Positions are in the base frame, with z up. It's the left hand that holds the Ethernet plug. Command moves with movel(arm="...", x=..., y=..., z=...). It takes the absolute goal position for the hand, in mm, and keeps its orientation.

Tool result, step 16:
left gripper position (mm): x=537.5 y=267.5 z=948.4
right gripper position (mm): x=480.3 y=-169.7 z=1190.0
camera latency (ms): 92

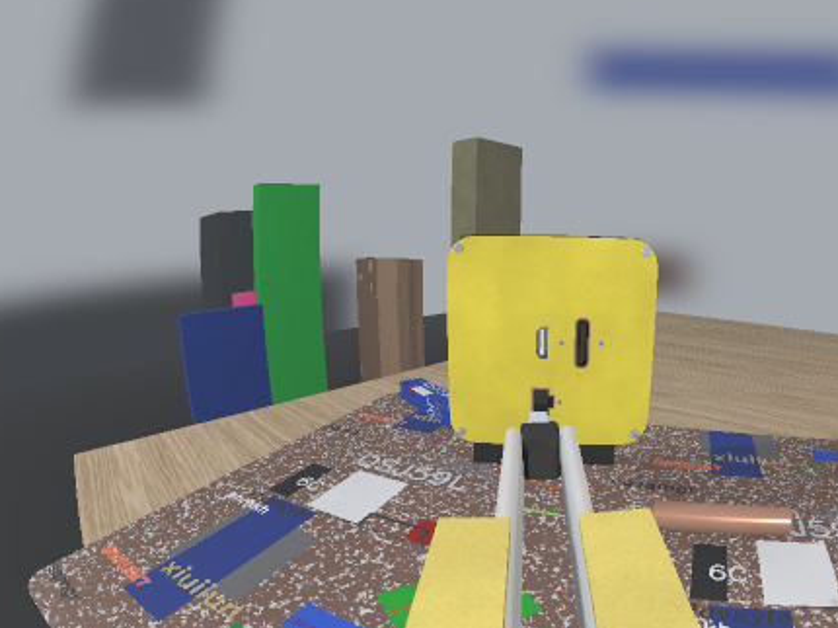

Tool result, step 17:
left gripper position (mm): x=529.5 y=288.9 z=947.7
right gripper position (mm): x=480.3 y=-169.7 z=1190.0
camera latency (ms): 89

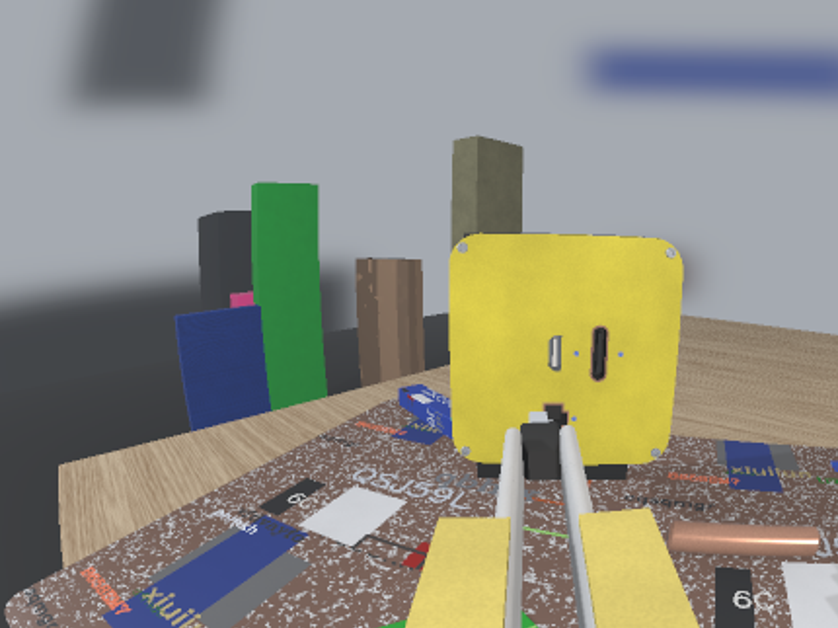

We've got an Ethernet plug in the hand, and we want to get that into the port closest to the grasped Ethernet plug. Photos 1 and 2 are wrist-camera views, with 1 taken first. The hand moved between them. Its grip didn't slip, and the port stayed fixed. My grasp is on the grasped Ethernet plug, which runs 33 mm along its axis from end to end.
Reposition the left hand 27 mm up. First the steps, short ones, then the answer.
Now at x=529.5 y=288.9 z=947.7
Move by x=0.0 y=0.0 z=27.0
x: 529.5 + 0.0 = 529.5
y: 288.9 + 0.0 = 288.9
z: 947.7 + 27.0 = 974.7
Answer: movel(arm="left", x=529.5, y=288.9, z=974.7)
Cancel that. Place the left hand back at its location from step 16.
movel(arm="left", x=537.5, y=267.5, z=948.4)
